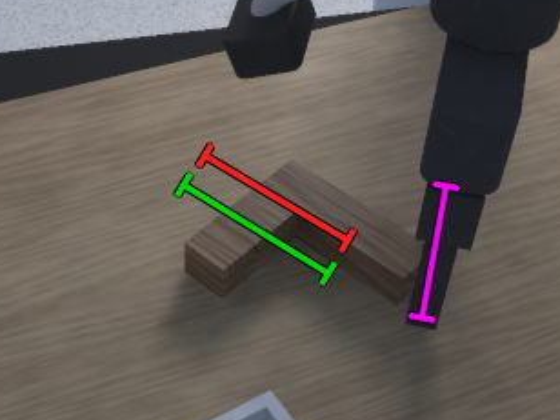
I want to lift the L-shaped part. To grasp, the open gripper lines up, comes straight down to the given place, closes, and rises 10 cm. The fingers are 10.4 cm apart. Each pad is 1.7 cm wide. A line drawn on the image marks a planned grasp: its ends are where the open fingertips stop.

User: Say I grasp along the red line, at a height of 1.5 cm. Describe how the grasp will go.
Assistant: A finger hits the L-shaped part on the way in.
